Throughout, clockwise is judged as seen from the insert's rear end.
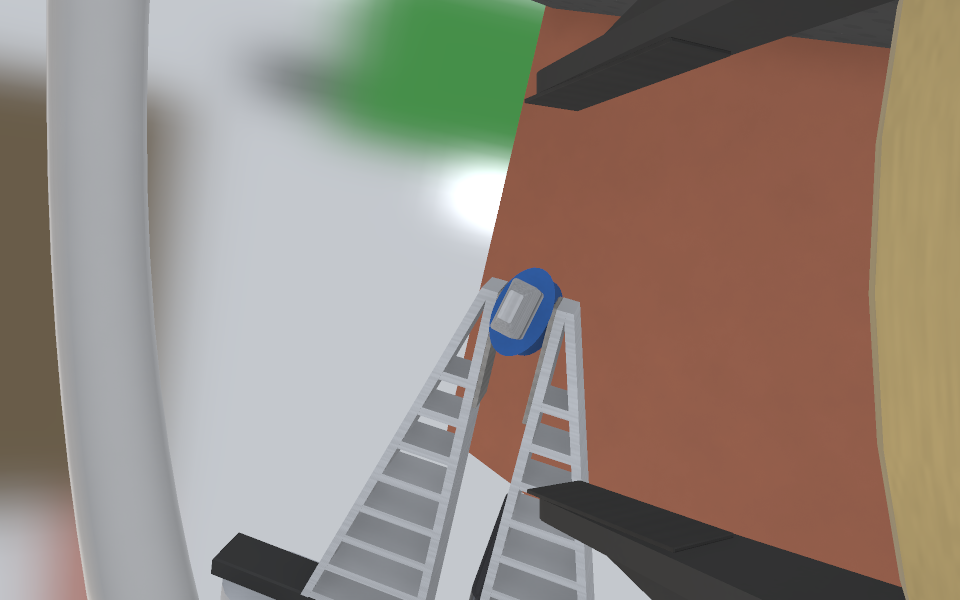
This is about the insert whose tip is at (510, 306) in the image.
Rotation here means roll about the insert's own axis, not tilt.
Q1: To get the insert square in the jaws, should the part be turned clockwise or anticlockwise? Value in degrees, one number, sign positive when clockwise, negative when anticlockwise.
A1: 10

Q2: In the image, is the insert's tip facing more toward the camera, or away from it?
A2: toward

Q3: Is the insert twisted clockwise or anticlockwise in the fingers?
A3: anticlockwise
